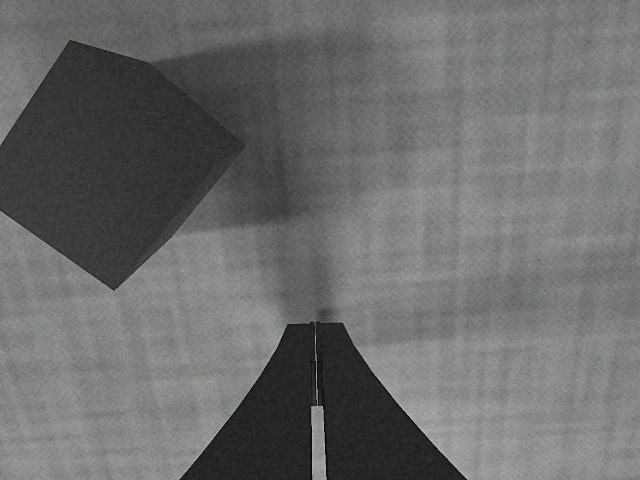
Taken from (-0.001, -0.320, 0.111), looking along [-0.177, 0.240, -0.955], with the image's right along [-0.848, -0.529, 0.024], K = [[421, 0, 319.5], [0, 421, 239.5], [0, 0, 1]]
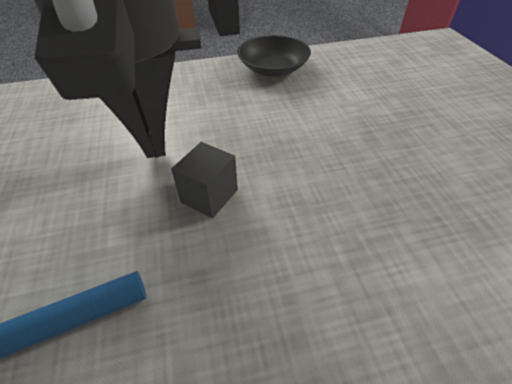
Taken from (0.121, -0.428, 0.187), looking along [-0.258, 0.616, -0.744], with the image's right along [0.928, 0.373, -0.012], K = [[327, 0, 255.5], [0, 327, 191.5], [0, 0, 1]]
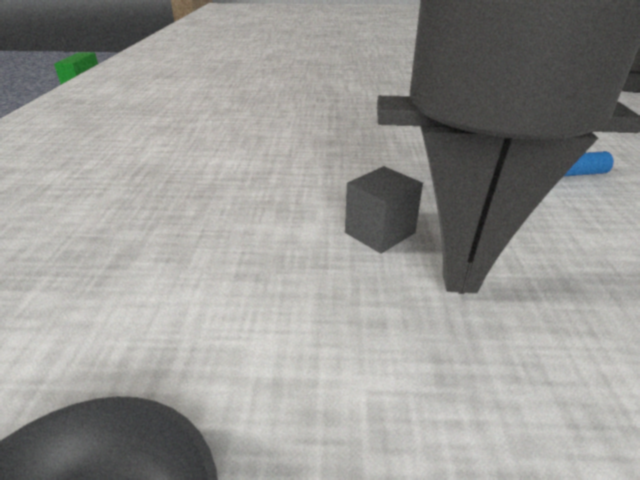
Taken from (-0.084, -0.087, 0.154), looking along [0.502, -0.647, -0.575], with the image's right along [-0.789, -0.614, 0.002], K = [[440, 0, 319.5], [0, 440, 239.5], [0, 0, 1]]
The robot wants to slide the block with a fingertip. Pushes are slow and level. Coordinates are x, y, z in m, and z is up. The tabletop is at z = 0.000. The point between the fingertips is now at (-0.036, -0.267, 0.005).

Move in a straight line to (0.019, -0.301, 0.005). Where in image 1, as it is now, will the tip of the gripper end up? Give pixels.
(195, 134)

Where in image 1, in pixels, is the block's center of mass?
(133, 164)

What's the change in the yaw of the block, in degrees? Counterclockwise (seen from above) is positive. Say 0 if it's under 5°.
31

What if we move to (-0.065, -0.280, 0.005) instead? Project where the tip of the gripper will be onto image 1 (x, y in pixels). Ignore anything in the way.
(425, 354)

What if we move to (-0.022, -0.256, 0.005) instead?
(252, 349)
